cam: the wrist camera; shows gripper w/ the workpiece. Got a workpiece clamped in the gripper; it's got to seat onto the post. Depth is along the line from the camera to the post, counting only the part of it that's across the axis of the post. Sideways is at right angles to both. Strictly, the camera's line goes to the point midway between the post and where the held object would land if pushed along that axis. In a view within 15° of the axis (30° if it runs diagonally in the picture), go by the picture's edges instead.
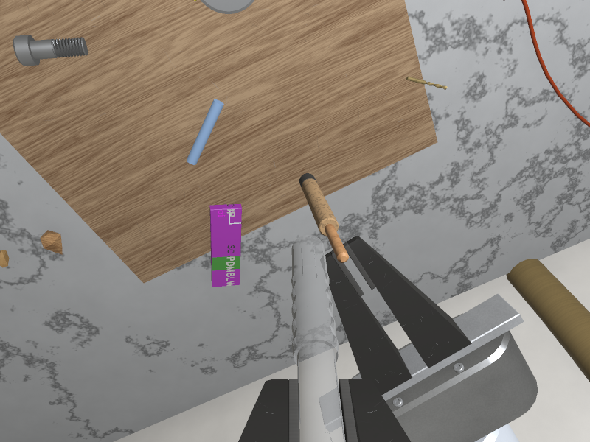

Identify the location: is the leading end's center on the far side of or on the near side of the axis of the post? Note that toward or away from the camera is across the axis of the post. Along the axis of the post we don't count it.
Near side
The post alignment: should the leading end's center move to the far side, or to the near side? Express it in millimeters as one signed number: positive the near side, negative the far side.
-12.6
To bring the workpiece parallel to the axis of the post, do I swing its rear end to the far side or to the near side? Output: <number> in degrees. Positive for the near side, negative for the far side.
1
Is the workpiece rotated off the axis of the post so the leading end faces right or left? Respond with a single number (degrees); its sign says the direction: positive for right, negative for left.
7
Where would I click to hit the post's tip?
(343, 258)
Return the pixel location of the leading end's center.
(307, 248)
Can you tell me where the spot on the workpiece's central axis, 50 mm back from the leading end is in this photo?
(313, 329)
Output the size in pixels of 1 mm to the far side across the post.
2.0
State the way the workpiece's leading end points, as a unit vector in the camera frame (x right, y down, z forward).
[-0.01, -0.45, 0.89]
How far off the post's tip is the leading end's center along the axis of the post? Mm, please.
3.2 mm
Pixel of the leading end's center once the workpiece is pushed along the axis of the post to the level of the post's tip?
(306, 245)
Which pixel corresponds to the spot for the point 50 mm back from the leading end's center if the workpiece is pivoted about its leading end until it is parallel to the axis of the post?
(331, 321)
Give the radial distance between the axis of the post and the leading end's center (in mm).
17.6 mm
